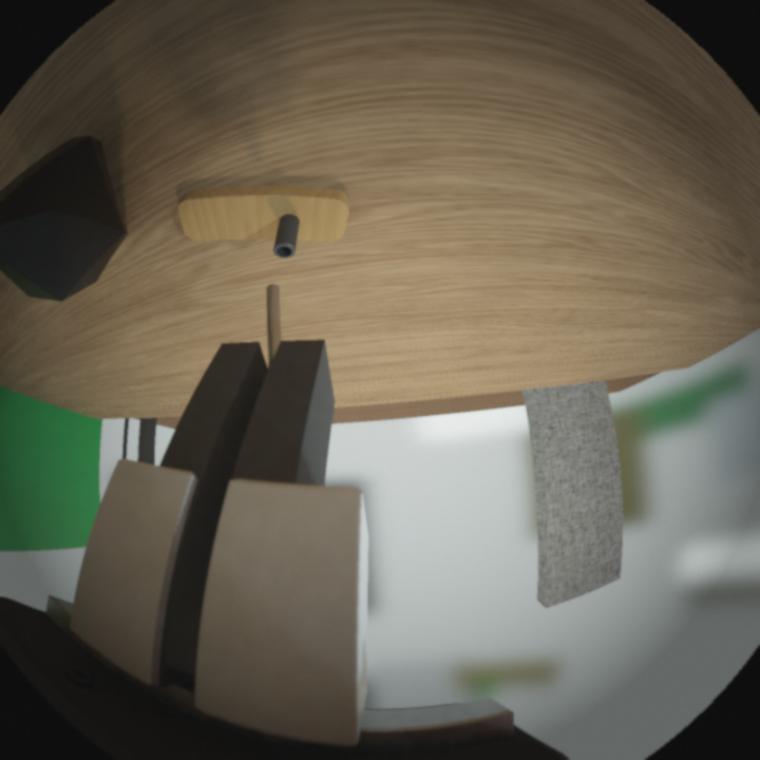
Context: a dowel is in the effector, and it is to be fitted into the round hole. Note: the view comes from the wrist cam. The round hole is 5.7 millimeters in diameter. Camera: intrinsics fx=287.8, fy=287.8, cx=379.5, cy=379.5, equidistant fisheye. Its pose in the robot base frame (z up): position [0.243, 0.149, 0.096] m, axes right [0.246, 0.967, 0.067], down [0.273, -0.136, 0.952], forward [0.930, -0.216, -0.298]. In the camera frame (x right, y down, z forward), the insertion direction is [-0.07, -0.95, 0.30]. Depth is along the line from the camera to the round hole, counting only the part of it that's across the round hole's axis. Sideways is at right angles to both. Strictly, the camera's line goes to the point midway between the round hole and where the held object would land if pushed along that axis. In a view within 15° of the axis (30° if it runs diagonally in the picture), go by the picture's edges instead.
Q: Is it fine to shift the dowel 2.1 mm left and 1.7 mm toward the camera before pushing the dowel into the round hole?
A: Not yet. That move goes the wrong way. Tilt the dowel's rear end 7° left, pivoting on its leading end. Shift the dowel 2.1 mm right and 1.7 mm toward the camera. Then push it straight in.

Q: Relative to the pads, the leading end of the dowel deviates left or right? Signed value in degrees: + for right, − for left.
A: -11

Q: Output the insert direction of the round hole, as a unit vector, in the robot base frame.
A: [0.00, 0.00, -1.00]

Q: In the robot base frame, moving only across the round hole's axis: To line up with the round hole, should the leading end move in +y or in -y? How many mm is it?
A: +y, 2.7 mm

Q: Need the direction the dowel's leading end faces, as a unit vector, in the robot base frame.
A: [-0.04, -0.11, -0.99]
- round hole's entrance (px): (284, 251)
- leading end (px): (272, 286)
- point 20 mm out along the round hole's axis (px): (277, 297)
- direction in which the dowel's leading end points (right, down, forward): [-0.19, -0.94, 0.28]
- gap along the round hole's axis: 14.6 mm
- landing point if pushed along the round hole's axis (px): (278, 254)
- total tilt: 7°
